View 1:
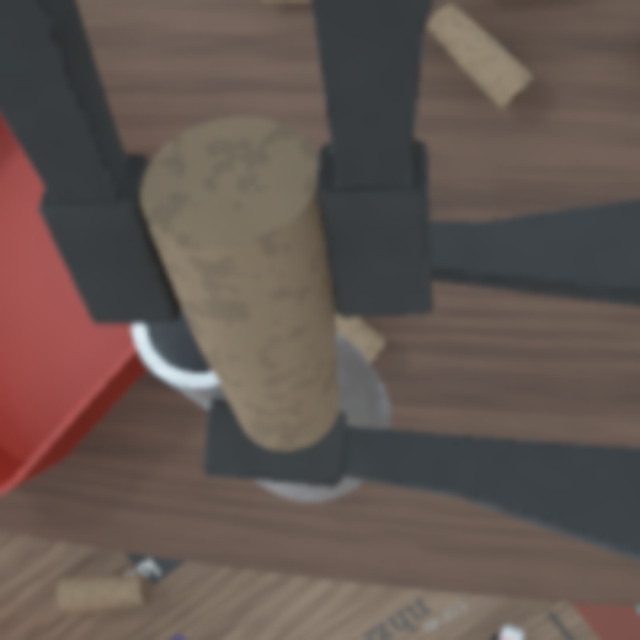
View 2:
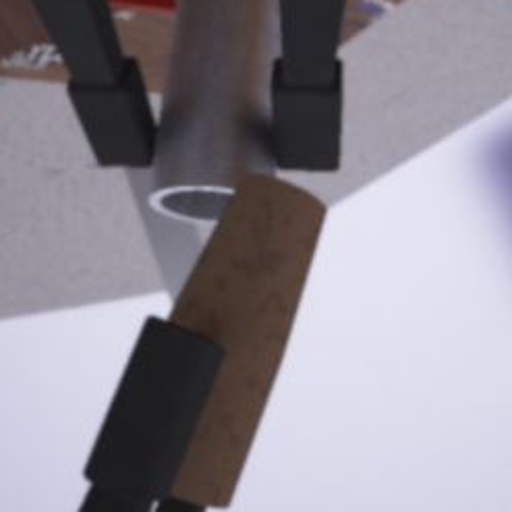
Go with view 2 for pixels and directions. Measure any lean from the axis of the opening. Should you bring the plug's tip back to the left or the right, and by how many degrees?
The left, 18.9°
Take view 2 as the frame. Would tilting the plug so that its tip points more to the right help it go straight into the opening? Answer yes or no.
no
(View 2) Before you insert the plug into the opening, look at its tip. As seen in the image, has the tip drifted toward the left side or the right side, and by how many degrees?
The right side, 18.9 degrees
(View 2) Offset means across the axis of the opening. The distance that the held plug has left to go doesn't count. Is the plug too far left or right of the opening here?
right
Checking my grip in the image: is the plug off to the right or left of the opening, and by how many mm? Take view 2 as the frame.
Right, 11 mm
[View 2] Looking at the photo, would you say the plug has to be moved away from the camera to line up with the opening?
Yes
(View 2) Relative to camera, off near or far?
Near
